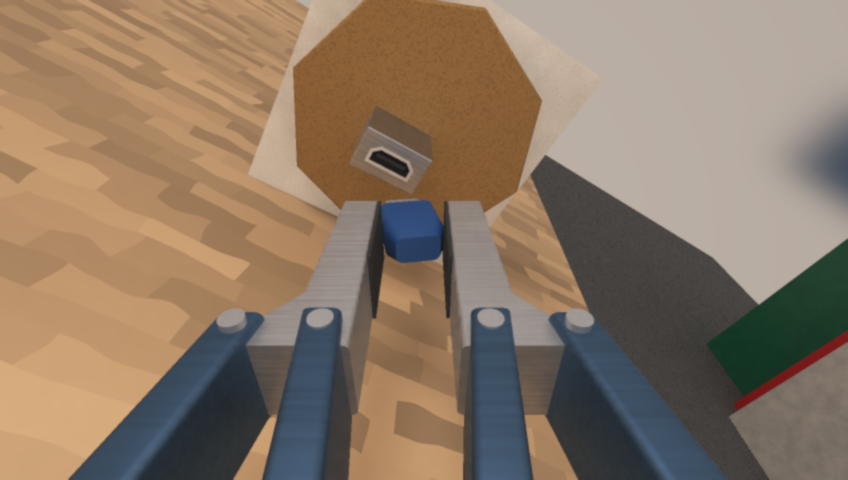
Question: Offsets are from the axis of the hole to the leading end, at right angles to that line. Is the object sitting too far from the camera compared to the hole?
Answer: Yes
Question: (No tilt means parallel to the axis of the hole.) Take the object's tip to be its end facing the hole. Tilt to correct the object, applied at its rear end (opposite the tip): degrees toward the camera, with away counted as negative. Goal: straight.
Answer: -8°
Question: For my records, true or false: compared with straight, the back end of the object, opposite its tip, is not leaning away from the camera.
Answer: True
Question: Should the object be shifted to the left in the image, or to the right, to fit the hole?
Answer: It should be shifted to the left.
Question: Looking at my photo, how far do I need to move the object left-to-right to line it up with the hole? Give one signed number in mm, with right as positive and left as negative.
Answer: -5.8 mm
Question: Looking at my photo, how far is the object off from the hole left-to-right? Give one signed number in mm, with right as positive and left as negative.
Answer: +5.8 mm
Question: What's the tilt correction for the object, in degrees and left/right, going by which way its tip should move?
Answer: 9° right
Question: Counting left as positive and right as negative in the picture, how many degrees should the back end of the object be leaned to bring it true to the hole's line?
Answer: 9°
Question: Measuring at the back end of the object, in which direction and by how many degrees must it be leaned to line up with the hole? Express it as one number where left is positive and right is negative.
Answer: +9°
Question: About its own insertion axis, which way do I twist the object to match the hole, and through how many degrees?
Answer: Clockwise, through 30 degrees.
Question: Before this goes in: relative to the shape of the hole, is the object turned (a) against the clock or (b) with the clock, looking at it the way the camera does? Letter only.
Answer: a
